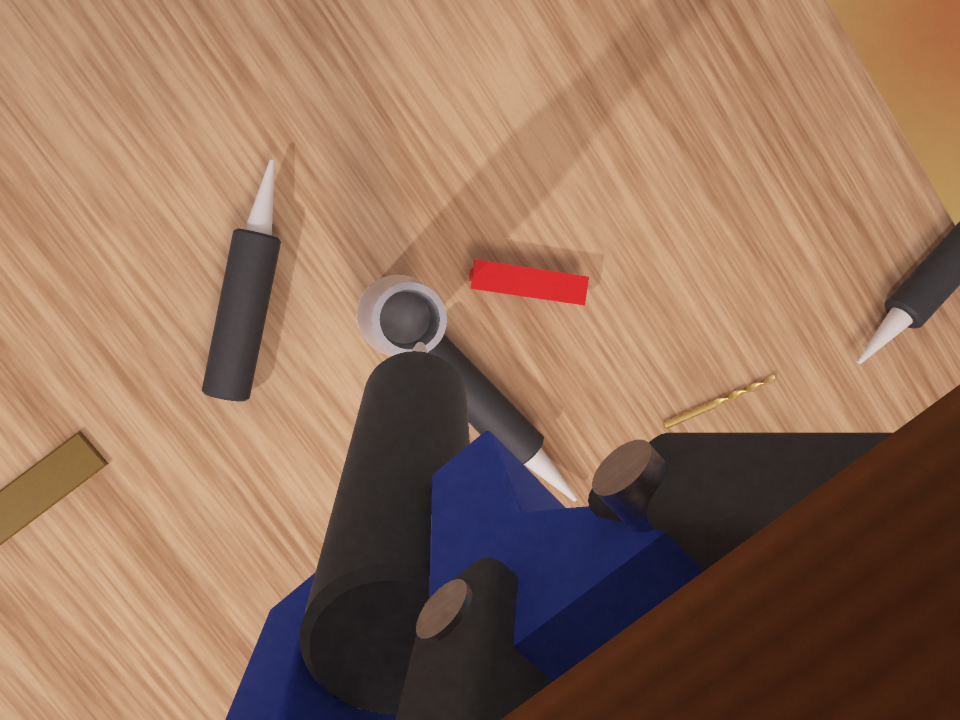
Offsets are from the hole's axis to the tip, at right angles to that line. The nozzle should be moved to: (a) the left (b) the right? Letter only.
a

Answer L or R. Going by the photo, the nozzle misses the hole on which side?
R

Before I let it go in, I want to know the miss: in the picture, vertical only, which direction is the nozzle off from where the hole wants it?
Down

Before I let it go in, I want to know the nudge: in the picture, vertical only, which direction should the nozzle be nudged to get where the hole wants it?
Up

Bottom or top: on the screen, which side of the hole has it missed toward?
bottom

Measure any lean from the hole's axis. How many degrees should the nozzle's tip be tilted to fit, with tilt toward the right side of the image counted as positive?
-5.4°

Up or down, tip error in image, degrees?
Up 15.5°

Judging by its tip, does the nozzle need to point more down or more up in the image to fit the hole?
down
